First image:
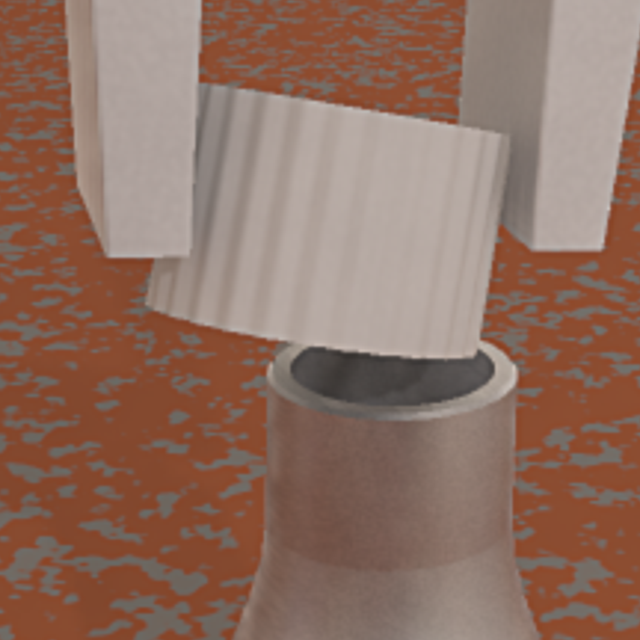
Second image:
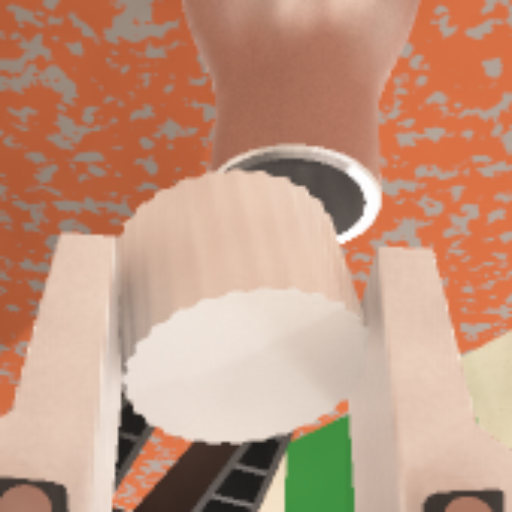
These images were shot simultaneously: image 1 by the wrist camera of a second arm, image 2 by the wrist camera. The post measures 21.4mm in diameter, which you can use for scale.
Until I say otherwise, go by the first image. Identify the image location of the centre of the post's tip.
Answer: (393, 367)
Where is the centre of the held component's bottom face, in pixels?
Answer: (313, 327)
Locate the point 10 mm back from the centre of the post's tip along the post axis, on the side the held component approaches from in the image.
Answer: (395, 256)
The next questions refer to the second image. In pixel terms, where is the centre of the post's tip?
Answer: (294, 204)
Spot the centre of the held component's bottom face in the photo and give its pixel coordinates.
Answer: (224, 255)
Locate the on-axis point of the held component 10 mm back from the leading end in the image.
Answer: (237, 317)
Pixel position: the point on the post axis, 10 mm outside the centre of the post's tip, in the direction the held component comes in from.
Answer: (291, 273)
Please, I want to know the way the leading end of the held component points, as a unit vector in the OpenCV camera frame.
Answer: [-0.17, -0.52, 0.84]
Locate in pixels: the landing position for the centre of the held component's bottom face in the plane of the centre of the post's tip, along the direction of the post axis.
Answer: (228, 217)
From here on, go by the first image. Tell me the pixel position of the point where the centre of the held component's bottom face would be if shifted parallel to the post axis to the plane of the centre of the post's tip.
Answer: (312, 392)
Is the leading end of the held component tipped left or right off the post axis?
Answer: left
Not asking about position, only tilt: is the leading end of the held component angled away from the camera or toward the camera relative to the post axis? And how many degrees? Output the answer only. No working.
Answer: 14° toward
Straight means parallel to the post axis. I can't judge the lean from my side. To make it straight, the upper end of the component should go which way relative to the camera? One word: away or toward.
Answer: toward
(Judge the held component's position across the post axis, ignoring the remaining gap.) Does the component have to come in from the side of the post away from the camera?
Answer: No
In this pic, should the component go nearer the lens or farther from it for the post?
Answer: Farther
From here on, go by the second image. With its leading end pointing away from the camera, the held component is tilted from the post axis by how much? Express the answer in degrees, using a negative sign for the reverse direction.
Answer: 12
